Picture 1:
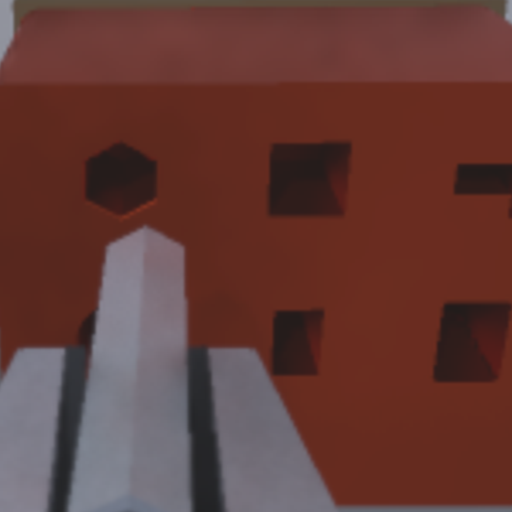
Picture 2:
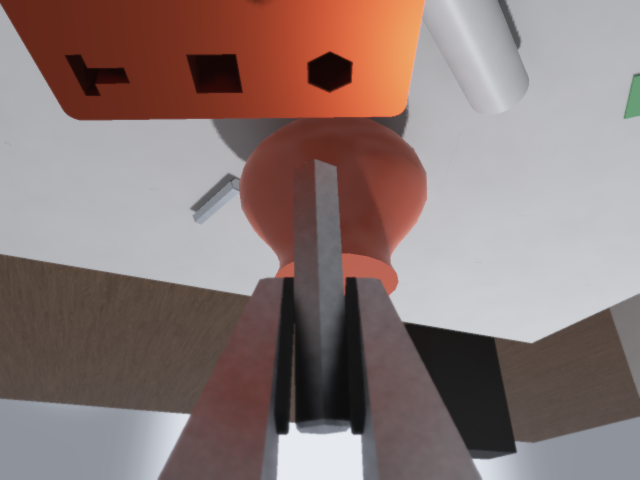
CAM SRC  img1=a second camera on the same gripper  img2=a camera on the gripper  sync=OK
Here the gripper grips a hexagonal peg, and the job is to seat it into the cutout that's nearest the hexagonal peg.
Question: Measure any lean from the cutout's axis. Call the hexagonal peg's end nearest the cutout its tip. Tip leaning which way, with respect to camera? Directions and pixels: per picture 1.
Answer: Away from the camera.

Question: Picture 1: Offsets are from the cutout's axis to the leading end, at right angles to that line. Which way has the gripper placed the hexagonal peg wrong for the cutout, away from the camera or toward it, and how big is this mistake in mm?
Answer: Toward the camera, 1 mm.

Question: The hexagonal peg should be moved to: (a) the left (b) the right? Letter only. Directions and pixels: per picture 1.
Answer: a

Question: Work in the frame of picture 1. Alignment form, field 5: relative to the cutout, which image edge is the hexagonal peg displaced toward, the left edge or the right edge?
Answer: Right edge

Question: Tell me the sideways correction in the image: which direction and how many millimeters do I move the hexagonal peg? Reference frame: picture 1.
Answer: Left, 4 mm
